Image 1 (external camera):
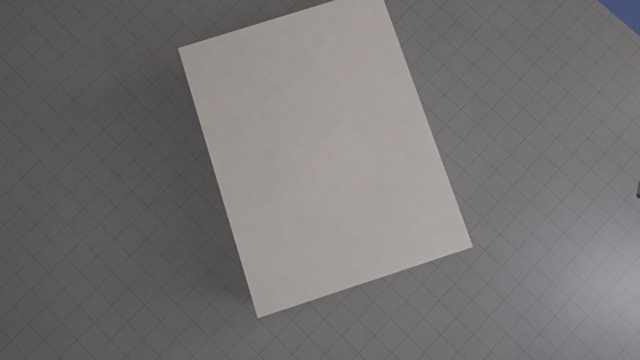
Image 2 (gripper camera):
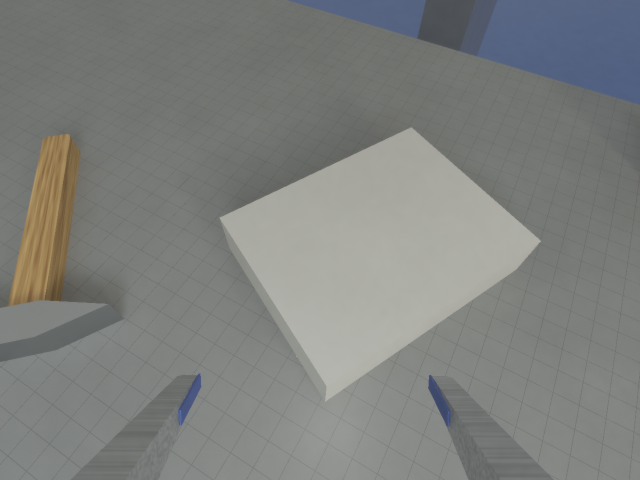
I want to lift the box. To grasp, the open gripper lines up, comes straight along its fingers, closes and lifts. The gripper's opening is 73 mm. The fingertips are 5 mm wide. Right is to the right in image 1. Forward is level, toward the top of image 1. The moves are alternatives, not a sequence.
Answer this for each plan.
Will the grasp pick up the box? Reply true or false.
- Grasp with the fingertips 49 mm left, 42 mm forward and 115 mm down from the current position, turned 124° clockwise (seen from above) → false
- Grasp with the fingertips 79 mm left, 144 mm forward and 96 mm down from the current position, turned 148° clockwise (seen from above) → false
